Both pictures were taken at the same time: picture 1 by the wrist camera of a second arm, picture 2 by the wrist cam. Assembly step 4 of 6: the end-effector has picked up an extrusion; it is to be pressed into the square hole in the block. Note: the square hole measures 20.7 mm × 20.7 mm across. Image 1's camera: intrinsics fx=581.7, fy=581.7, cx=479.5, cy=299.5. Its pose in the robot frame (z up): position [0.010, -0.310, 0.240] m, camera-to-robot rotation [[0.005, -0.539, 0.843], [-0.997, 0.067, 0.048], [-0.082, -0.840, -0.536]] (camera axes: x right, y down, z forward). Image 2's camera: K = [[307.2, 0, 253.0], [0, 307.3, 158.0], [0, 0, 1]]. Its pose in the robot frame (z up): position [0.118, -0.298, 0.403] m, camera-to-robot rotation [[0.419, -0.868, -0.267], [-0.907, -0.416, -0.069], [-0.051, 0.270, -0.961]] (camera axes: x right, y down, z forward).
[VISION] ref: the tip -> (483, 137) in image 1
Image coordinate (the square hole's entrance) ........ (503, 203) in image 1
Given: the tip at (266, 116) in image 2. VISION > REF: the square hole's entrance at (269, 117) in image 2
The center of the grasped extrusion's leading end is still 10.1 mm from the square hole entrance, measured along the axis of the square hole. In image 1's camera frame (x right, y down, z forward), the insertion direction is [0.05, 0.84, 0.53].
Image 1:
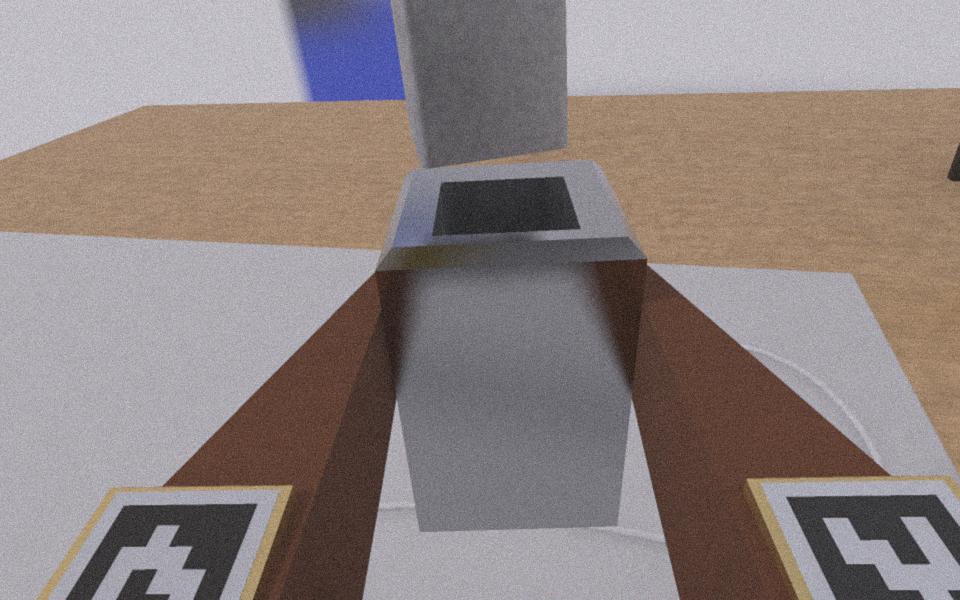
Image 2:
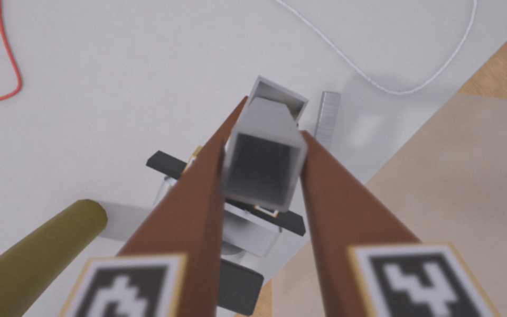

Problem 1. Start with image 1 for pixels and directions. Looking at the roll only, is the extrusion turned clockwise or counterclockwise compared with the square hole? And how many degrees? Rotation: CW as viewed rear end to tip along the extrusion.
Counterclockwise, 11 degrees
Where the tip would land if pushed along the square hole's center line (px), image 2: (266, 114)

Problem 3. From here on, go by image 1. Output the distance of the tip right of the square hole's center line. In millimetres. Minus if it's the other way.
-3

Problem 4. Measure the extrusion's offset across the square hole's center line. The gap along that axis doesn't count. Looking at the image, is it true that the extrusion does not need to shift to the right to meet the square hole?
No

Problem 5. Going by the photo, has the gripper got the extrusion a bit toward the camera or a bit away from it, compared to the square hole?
A bit away from the camera, 1 mm.

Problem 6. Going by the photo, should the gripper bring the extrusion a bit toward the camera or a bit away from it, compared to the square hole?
A bit toward the camera, 1 mm.

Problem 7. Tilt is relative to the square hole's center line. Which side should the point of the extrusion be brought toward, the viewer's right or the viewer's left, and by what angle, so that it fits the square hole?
The viewer's left, 2°

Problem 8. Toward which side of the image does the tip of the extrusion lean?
Right

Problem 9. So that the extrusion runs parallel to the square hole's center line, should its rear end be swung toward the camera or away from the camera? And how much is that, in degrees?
0 degrees
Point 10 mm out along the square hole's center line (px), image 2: (270, 119)
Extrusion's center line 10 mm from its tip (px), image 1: (476, 65)
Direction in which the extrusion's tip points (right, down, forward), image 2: [0.06, -0.26, 0.96]

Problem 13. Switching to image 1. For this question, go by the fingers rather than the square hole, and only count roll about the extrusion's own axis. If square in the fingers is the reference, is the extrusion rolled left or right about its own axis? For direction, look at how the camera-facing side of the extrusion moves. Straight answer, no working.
Left
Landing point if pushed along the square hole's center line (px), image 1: (486, 202)
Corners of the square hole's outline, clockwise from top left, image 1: (441, 182), (563, 176), (581, 229), (431, 236)
